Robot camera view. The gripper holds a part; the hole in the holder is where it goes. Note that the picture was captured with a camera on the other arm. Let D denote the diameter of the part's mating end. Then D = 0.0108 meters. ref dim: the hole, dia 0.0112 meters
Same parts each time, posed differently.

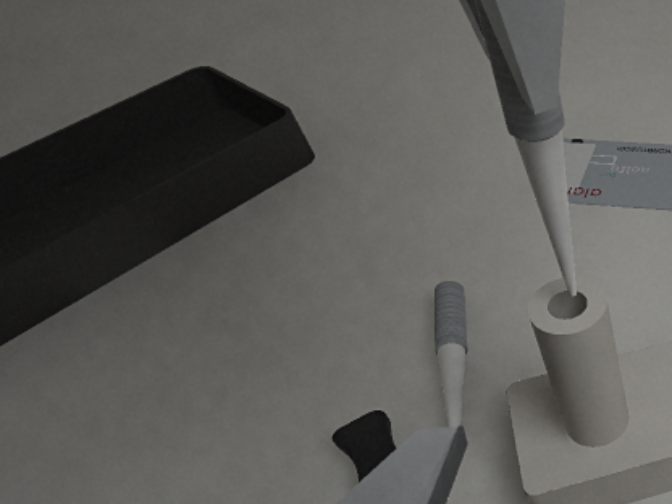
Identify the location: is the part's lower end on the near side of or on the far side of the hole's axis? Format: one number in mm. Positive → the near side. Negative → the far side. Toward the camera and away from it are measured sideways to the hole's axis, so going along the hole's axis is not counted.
-1

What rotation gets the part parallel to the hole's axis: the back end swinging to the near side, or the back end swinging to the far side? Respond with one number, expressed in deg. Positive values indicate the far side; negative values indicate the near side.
0

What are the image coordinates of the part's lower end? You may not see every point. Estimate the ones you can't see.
(572, 293)

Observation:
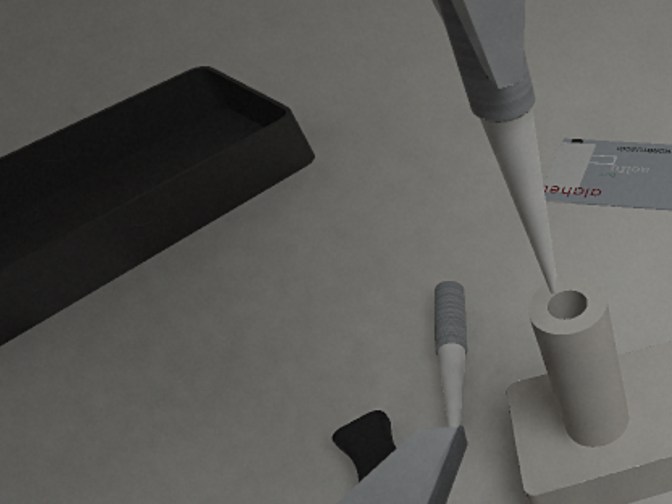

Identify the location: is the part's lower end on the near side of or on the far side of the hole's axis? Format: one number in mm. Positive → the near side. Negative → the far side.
9

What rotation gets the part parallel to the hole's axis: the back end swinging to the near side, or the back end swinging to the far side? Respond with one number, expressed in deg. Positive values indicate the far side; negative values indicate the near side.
0

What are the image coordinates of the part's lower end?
(554, 290)

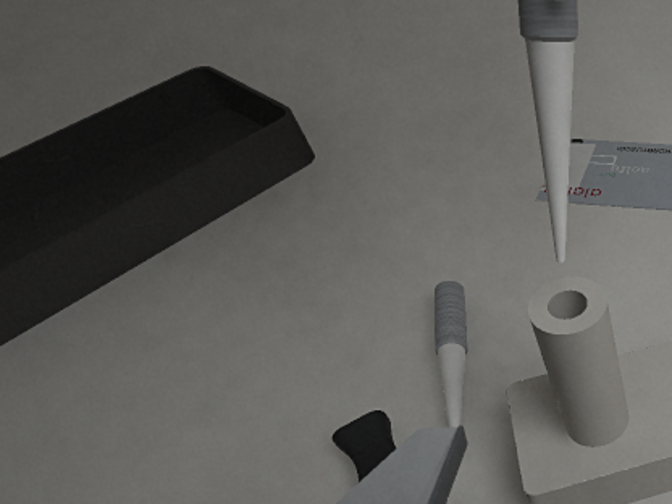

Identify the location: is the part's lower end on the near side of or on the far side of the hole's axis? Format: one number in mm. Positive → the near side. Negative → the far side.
4

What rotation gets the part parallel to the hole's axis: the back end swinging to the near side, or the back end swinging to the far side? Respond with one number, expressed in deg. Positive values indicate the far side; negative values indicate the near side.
-21

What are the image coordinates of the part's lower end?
(560, 261)
